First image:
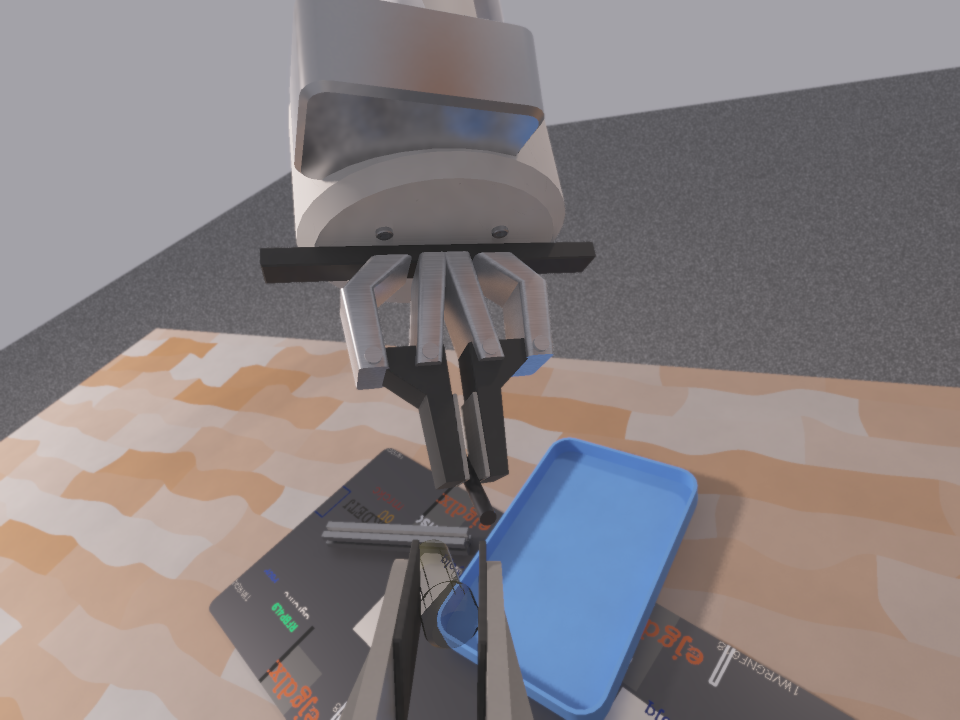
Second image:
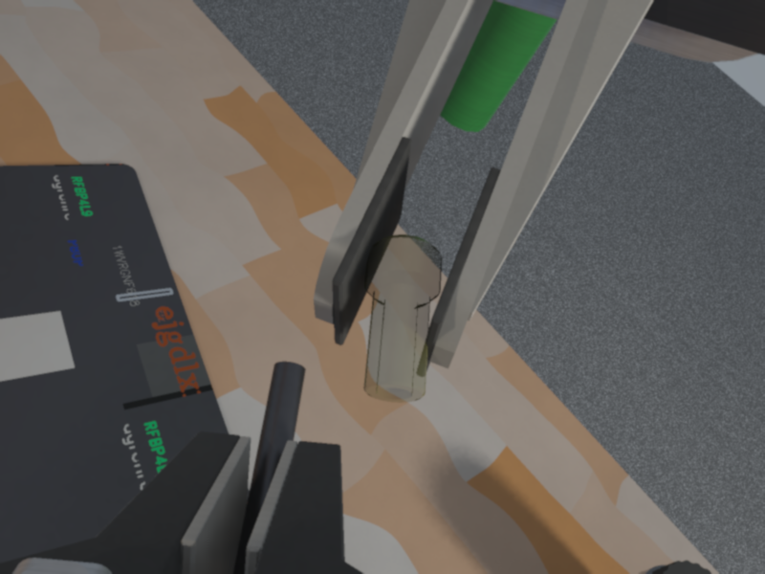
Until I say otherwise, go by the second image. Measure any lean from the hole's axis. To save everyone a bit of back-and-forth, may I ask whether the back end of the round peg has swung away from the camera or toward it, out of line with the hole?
Toward

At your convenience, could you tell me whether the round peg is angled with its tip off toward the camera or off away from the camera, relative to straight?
Away

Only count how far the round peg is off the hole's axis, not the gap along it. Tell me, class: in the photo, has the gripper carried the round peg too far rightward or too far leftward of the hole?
It has carried it too far leftward.

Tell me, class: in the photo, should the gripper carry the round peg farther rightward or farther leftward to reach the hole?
It should carry it farther rightward.

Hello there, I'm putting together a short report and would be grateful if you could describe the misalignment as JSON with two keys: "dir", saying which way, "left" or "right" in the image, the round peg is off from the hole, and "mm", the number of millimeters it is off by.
{"dir": "left", "mm": 14.6}

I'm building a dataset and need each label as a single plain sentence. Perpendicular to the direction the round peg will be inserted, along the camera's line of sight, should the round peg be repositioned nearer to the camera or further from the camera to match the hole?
It should be repositioned further from the camera.
